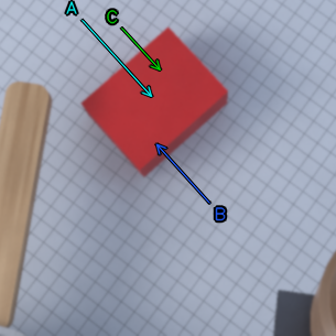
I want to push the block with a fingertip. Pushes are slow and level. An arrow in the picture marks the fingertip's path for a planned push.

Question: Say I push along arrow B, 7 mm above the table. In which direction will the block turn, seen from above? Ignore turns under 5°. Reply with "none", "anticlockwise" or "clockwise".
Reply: clockwise
